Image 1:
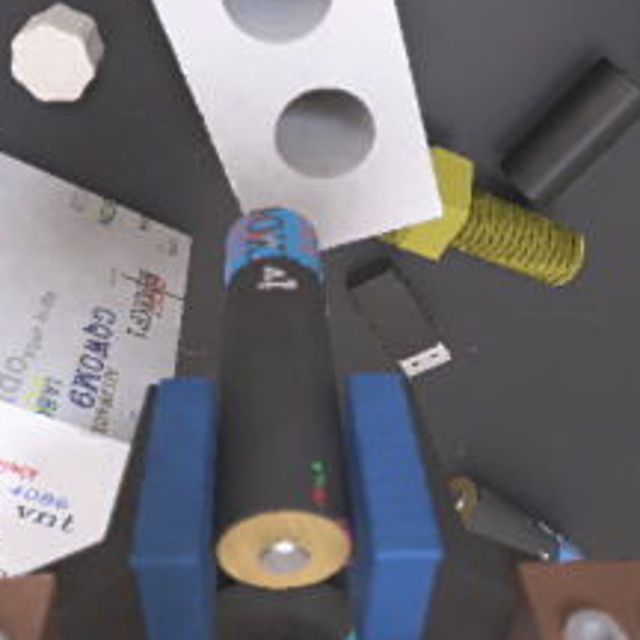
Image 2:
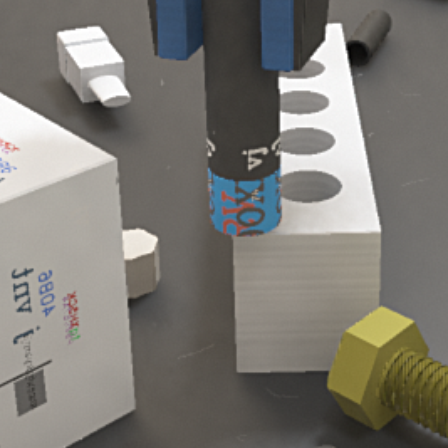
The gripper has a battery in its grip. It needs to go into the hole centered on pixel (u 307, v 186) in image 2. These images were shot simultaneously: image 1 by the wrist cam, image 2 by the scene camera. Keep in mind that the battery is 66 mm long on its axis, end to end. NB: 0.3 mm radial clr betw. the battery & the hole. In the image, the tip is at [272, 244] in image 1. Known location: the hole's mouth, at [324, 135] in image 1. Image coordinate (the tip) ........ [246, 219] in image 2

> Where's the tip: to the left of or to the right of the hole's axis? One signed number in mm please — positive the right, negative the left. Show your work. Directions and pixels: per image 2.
Tip at [246, 219], hole at [307, 186]
Gap along the axis ≈ 1.1 mm
Pushed straight in, it lands at [246, 223]
Its miss has a component of 61.9 px to the left
Scale that way ≈ 3.77 px/mm
Offset = 61.9 / 3.77 = 16.4 mm
=> -16.4
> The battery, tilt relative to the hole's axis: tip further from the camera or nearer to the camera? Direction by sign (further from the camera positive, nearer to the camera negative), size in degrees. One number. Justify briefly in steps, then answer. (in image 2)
If it were straight, the battery would be seen about 60° from end-on
It's seen about 60° from end-on
Its tail end leans 60 - 60 = 0°
=> 0
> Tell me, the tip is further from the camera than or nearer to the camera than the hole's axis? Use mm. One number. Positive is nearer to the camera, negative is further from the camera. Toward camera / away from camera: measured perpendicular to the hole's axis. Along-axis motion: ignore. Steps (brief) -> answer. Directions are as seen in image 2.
Image 2: tip at [246, 219], hole at [307, 186]
Image 1: tip at [272, 244], hole at [324, 135]
Let g be the gap along the axis, d the offset away from image 2's camera, and s the offset to the right in image 2
s ≈ -16.4 mm
In image 2 it looks -8.5 mm out along the axis: 0.88 g + 0.47 d + 0.01 s = -8.5
In image 1 it looks 19.4 mm out along the axis: 0.46 g - 0.88 d - 0.1 s = 19.4
Solving: g = 1.0 mm, d = -19.6 mm
=> 19.6
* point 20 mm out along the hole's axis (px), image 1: [335, 192]
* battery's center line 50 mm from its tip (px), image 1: [280, 451]
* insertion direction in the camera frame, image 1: [-0.04, -0.56, 0.83]
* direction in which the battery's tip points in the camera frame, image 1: [-0.04, -0.56, 0.83]
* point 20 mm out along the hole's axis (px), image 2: [307, 119]
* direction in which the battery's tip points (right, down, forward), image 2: [0.01, 0.92, 0.39]
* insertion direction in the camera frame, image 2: [0.01, 0.92, 0.39]
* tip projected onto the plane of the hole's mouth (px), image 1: [272, 241]
